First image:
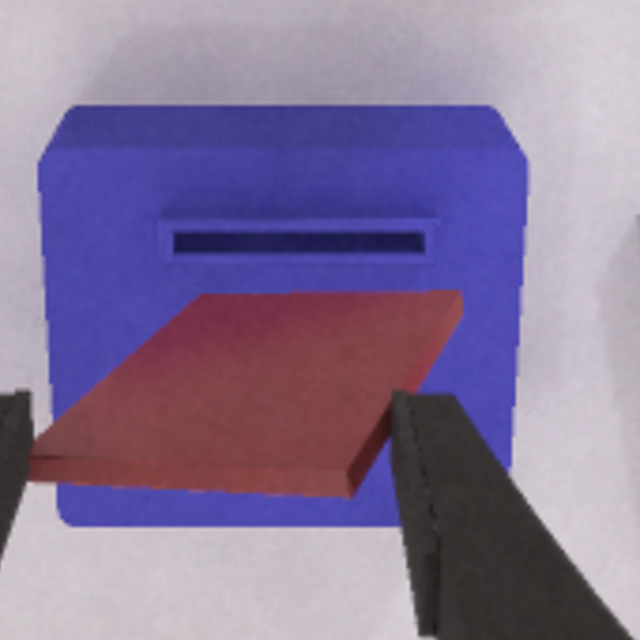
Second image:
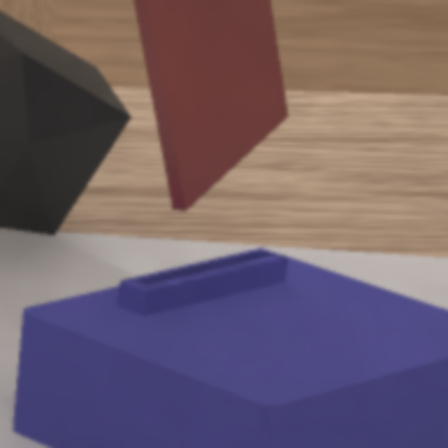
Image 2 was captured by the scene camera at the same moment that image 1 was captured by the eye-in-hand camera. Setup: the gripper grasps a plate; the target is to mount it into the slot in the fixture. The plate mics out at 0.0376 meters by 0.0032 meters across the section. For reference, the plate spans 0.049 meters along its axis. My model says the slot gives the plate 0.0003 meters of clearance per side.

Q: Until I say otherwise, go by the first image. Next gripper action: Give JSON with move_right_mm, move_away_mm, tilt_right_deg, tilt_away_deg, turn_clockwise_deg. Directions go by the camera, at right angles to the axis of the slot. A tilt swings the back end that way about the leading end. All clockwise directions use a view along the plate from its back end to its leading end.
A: {"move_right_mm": -3.5, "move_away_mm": -0.8, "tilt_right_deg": 20, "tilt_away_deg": 4, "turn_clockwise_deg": 9}
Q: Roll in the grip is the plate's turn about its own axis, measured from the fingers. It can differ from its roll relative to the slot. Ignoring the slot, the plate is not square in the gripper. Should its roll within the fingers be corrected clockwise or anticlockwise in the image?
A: Clockwise
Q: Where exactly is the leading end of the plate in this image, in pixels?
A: x=327, y=302
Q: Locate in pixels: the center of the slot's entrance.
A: x=298, y=242
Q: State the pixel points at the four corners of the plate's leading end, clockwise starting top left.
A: x=200, y=293, x=461, y=289, x=464, y=313, x=204, y=315
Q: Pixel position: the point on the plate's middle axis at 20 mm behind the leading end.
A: x=276, y=361
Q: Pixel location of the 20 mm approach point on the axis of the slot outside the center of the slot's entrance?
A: x=301, y=296
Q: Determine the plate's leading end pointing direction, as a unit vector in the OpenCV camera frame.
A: [0.35, -0.26, 0.90]
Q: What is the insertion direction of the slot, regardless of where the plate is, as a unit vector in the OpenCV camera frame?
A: [0.00, -0.31, 0.95]
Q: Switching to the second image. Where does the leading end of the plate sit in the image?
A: x=231, y=163
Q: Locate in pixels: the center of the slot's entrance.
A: x=205, y=267
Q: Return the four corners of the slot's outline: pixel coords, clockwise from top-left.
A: x=132, y=280, x=261, y=250, x=275, y=254, x=146, y=285
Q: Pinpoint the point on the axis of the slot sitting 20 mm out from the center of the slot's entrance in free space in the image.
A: x=217, y=170
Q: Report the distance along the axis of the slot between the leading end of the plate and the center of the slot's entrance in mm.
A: 21 mm
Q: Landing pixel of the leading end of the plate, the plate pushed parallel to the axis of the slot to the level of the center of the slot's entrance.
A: x=219, y=265
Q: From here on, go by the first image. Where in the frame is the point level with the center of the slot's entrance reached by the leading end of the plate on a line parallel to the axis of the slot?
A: x=322, y=245
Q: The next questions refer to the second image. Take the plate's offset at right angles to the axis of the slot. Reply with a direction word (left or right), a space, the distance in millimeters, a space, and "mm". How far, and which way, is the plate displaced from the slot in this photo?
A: right 3 mm
